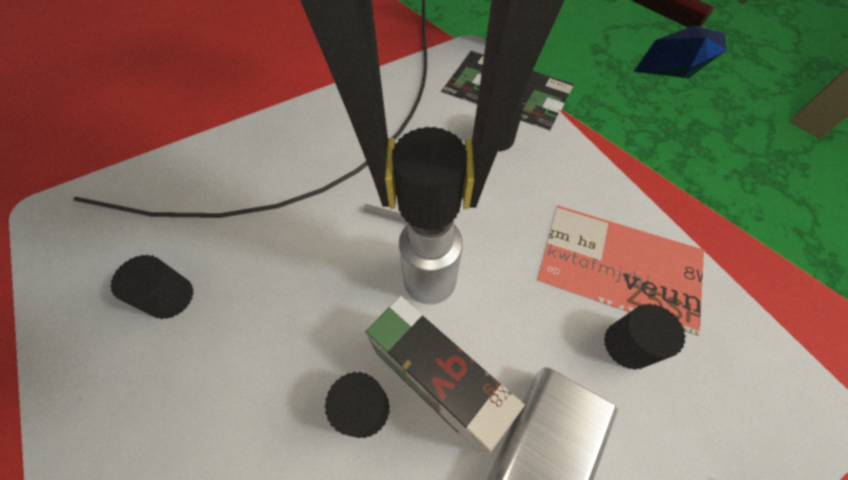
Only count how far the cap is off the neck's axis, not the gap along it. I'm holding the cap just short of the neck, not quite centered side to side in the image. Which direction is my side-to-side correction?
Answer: Rightward.
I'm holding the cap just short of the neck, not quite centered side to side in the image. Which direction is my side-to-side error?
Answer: Leftward.
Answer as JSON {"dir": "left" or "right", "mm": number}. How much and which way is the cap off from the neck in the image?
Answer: {"dir": "left", "mm": 1}
